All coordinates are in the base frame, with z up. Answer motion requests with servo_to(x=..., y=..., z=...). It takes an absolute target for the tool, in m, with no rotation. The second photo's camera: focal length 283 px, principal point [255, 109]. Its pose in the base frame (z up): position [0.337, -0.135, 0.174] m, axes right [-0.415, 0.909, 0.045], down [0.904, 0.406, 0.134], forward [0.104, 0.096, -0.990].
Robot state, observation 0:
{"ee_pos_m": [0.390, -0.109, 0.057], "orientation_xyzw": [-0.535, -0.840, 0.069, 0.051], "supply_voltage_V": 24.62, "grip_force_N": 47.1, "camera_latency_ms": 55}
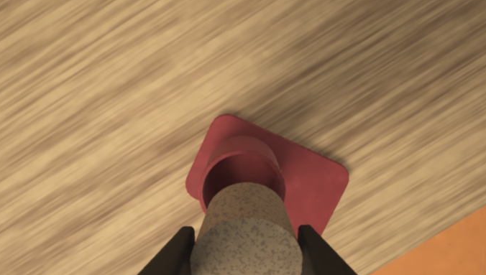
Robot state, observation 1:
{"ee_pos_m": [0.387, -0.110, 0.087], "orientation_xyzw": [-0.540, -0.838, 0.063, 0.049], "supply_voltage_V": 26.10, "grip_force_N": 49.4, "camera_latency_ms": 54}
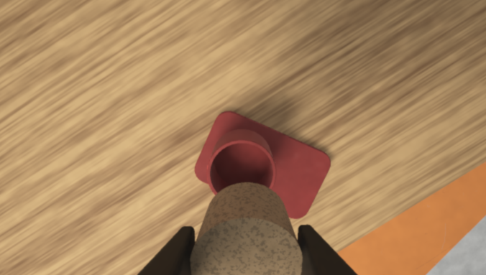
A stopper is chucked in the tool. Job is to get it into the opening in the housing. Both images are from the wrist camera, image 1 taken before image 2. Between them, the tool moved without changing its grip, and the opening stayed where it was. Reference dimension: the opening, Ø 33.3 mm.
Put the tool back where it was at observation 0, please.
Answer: servo_to(x=0.390, y=-0.109, z=0.057)
